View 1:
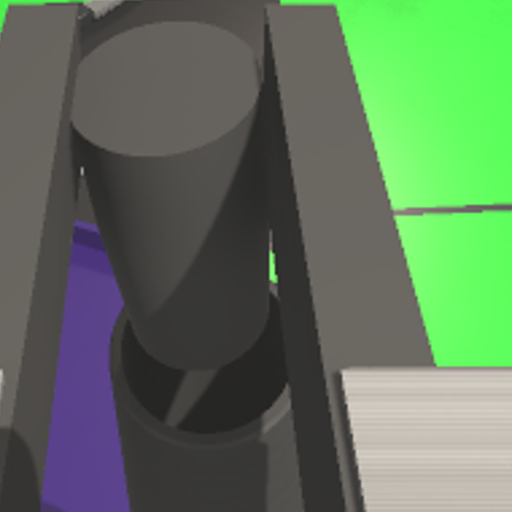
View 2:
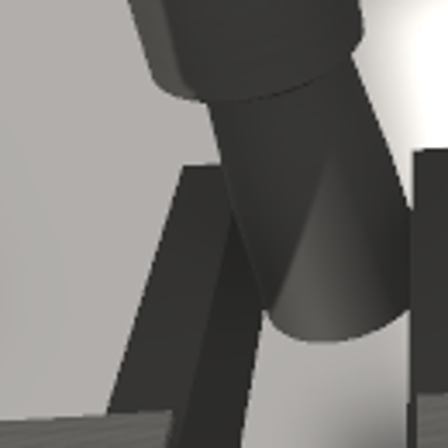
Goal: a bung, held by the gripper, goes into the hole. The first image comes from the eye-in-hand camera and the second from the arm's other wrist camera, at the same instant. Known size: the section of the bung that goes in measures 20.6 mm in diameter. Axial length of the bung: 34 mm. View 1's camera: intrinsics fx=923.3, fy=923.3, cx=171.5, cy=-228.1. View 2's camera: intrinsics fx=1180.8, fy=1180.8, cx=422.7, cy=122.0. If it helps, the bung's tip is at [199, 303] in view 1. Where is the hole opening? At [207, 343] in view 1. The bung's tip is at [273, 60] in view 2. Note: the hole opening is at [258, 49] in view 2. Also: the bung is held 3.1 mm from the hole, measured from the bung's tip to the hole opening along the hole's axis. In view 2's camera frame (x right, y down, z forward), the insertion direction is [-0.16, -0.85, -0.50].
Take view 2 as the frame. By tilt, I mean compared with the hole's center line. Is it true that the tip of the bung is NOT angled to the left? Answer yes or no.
no
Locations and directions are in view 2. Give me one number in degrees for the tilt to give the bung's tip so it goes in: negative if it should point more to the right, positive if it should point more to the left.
-3°
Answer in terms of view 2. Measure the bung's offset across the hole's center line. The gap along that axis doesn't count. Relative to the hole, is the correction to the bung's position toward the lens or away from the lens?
Toward the lens
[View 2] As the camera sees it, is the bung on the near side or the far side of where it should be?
the far side
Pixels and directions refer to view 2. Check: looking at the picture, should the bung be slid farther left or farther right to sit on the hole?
Farther left
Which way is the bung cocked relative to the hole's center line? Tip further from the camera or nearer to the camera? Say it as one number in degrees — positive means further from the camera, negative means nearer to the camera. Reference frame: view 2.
0
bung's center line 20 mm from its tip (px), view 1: [179, 179]
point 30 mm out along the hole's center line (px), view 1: [191, 154]
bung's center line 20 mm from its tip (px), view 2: [318, 198]
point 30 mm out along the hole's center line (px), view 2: [313, 260]
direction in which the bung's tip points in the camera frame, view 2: [-0.21, -0.83, -0.51]
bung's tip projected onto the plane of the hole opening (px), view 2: [267, 36]
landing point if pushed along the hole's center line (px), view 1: [201, 321]
